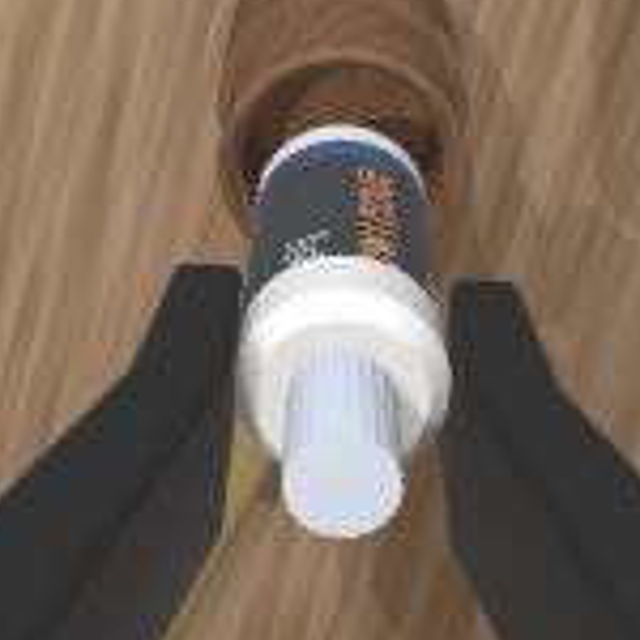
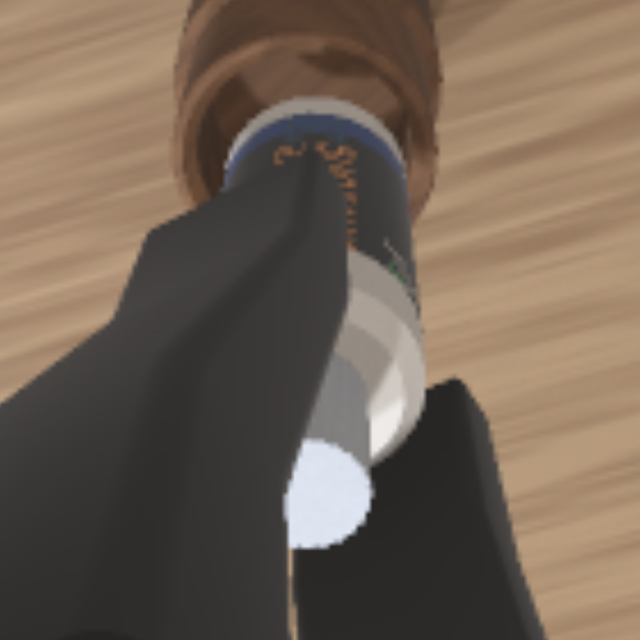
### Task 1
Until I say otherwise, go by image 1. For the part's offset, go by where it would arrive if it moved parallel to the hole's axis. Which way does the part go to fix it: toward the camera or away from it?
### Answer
Toward the camera, 2 mm.

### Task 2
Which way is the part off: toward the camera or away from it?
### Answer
Away from the camera, 2 mm.
